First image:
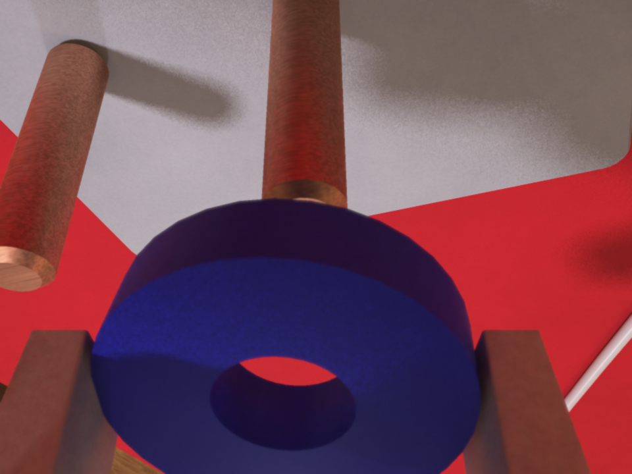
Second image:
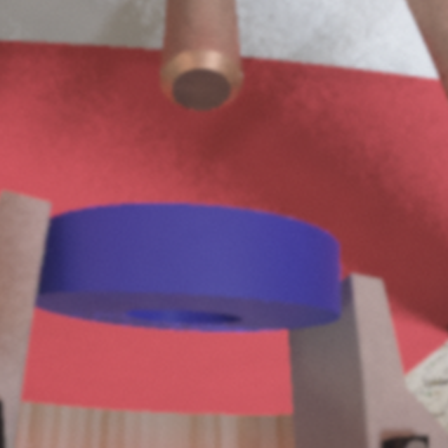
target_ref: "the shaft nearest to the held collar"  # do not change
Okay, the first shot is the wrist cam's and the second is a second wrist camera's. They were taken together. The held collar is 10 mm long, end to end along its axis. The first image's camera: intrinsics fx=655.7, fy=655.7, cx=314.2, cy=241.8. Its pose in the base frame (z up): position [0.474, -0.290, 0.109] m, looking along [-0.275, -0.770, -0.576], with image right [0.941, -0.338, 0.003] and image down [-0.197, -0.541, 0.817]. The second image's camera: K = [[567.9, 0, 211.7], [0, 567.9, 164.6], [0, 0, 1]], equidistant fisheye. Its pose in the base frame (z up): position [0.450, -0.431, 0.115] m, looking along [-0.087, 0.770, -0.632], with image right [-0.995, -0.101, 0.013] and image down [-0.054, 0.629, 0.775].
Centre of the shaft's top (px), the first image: (304, 217)
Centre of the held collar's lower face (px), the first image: (292, 342)
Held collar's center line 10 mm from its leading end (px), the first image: (282, 406)
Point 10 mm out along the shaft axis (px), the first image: (303, 271)
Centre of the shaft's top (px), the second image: (201, 90)
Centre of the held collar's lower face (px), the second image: (187, 249)
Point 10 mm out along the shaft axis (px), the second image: (201, 135)
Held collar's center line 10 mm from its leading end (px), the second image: (183, 317)
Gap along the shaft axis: 25.5 mm
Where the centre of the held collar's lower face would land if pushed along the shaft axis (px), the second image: (189, 121)
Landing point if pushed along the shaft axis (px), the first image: (295, 186)
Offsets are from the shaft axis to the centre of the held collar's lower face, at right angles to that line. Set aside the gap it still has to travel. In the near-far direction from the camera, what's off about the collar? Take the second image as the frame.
It's too far from the camera.
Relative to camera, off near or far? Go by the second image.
Far
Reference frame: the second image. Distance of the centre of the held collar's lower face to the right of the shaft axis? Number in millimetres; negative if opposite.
-2.0
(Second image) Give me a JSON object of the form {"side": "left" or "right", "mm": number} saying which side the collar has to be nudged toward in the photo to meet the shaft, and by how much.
{"side": "right", "mm": 2.0}
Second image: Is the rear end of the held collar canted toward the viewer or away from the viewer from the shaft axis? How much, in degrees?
Away, 17°
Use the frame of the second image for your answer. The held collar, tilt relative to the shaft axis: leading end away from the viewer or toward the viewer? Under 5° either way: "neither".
Toward
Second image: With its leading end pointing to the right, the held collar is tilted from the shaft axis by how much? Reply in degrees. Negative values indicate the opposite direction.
2
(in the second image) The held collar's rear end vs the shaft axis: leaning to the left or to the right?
Left
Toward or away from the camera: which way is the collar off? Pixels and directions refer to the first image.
Toward the camera
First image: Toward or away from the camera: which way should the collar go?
Away from the camera
